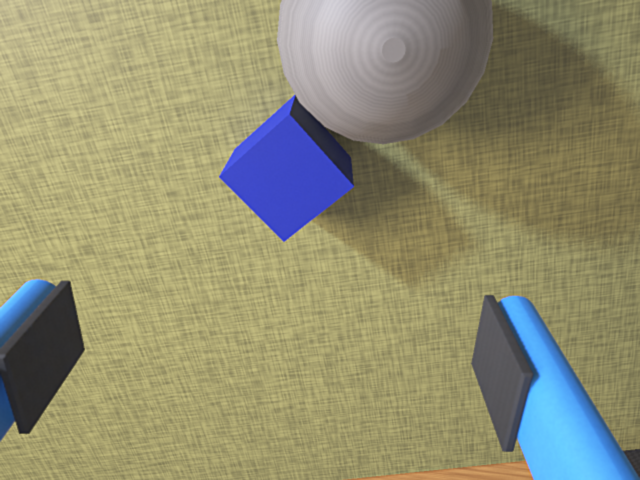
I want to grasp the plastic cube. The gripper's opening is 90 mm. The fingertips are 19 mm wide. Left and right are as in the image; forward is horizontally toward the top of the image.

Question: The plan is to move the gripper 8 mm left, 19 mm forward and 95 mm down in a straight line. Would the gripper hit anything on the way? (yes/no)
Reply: yes
